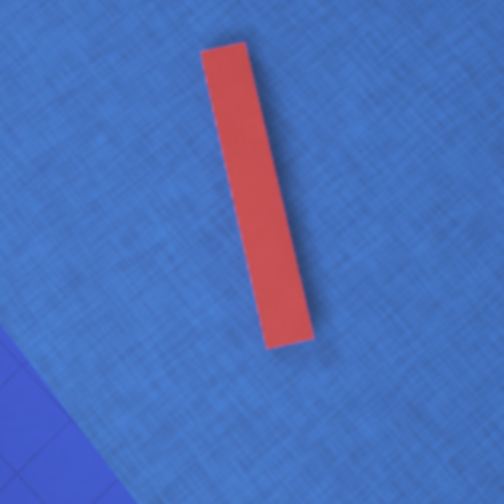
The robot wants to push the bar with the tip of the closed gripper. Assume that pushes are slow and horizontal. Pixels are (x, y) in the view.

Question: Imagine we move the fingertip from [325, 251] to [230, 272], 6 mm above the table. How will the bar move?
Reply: It slides, and turns clockwise by about 30° (seen from above).
